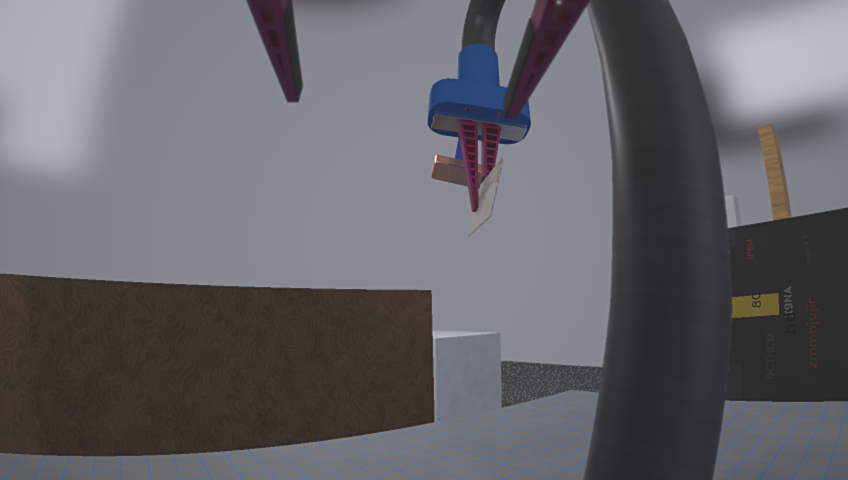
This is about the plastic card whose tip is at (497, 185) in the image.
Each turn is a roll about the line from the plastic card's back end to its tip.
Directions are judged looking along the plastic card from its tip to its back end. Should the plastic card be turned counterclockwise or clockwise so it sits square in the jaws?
counterclockwise

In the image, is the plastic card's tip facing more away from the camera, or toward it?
toward
